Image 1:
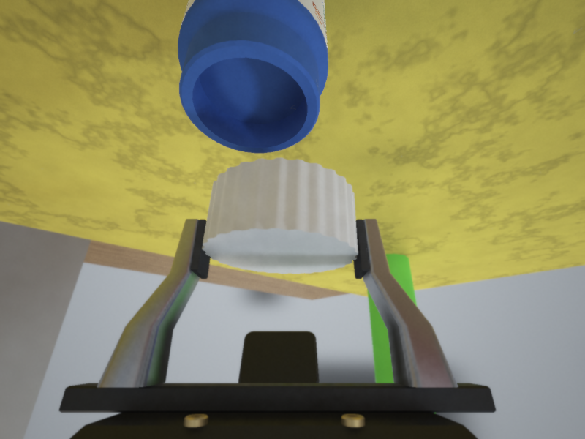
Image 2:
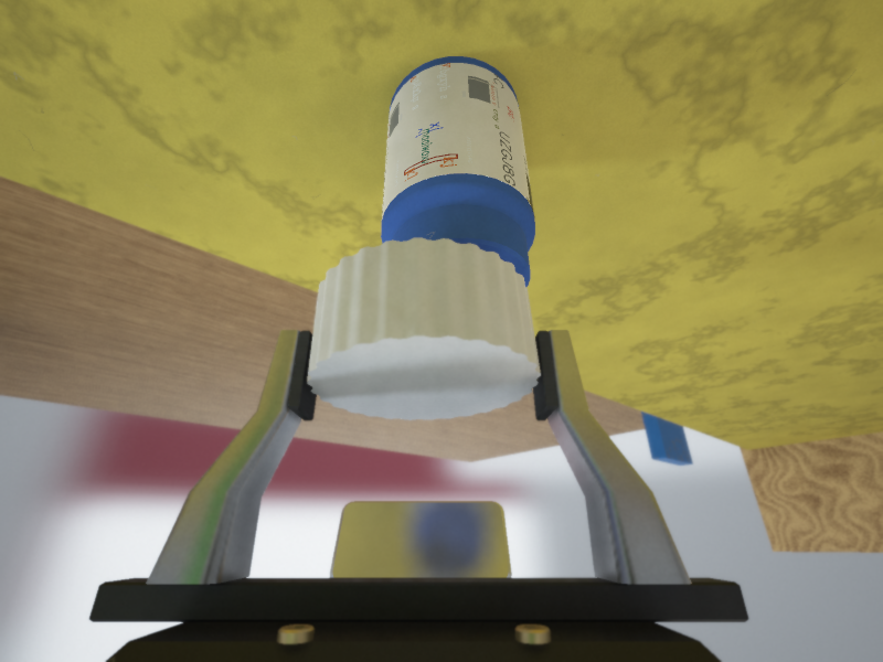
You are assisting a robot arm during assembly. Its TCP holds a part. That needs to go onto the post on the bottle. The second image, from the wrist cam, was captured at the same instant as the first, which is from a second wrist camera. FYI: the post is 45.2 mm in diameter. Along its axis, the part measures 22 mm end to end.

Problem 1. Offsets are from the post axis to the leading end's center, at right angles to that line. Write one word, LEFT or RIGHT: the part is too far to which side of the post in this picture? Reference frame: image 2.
LEFT
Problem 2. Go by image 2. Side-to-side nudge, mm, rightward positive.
10.1 mm
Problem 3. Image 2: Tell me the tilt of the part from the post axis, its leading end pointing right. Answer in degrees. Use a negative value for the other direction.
-1
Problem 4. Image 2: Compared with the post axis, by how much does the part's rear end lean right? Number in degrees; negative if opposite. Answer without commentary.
1
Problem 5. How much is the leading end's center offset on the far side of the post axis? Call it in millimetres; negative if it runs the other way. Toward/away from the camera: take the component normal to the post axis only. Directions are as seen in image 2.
-22.9
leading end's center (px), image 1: [283, 199]
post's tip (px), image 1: [251, 111]
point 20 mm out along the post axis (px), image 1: [246, 160]
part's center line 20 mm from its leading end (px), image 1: [280, 251]
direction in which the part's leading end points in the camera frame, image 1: [0.03, -0.91, 0.40]
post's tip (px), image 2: [459, 285]
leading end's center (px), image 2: [423, 305]
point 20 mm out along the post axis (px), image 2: [461, 341]
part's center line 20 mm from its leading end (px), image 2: [425, 380]
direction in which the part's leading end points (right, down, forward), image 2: [-0.03, -0.88, 0.47]
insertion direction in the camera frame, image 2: [-0.01, -0.89, 0.45]
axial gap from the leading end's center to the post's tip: 20.5 mm
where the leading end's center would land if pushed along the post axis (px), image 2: [424, 240]
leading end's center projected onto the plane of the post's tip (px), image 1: [284, 155]
